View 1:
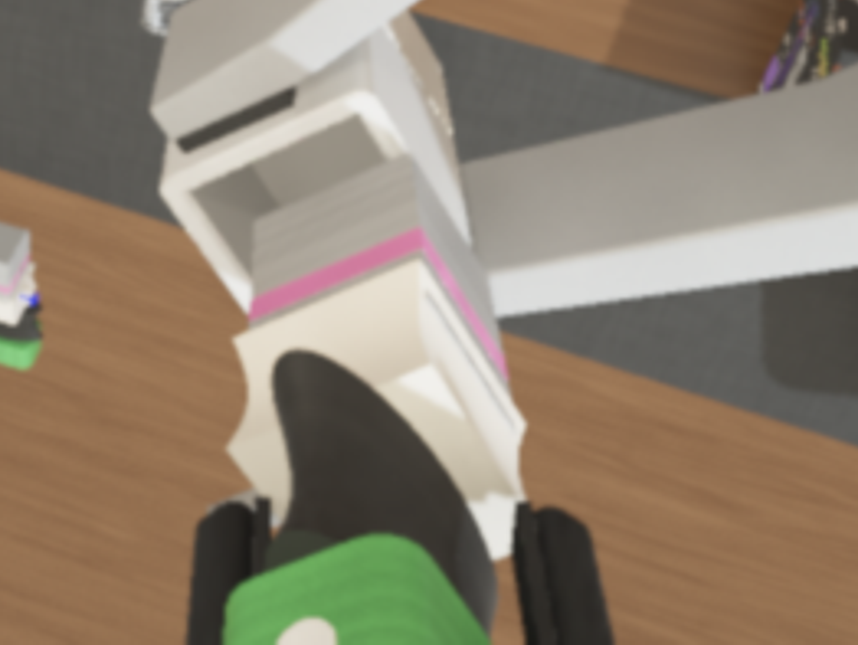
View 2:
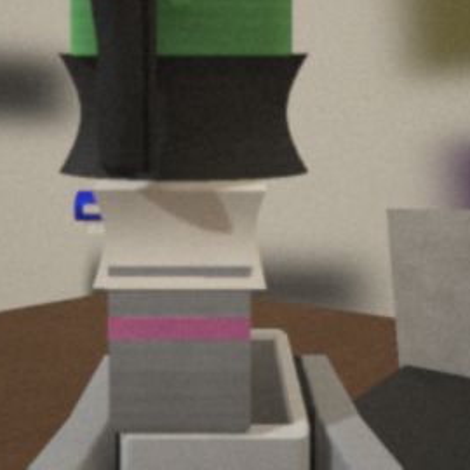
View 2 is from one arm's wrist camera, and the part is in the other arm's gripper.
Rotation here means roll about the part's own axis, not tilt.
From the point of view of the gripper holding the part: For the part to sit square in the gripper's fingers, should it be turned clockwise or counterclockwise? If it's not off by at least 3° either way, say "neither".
Clockwise
